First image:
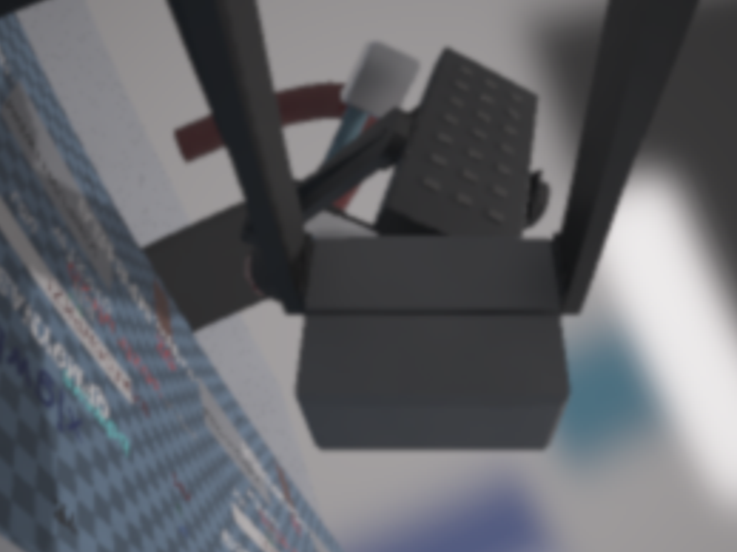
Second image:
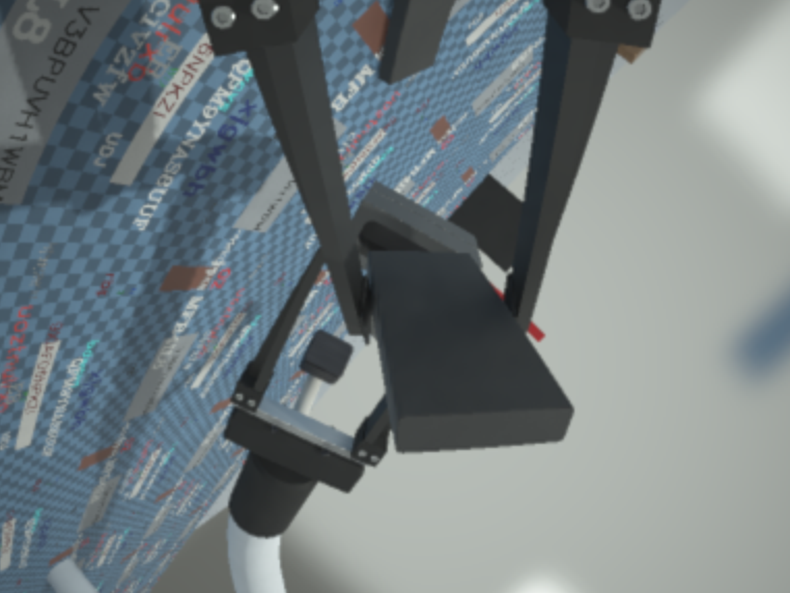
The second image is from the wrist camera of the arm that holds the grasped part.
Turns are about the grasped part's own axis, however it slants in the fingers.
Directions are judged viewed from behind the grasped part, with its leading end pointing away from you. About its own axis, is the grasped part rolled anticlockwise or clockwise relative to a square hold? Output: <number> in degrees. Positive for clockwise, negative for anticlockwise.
7
